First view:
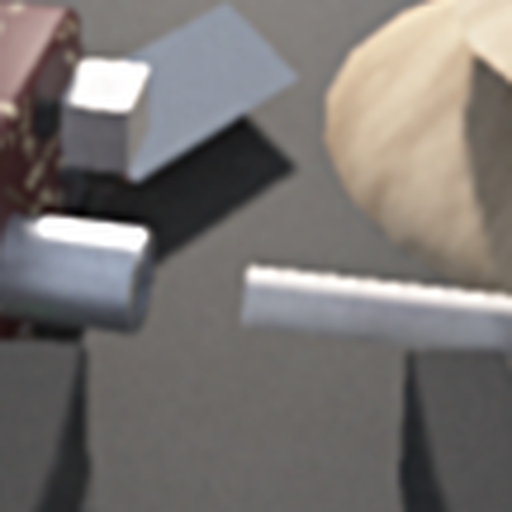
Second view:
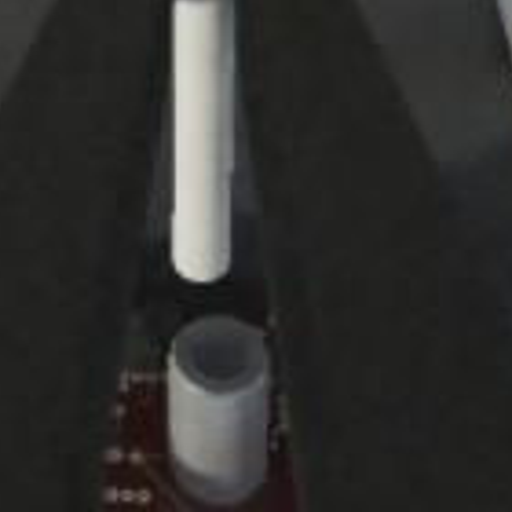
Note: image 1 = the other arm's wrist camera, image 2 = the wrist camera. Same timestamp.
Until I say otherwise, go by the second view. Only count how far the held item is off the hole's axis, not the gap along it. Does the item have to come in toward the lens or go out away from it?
in
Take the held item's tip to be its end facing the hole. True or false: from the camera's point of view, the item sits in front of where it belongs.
False
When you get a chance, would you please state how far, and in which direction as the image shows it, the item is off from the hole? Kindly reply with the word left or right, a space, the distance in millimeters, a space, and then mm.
left 2.4 mm
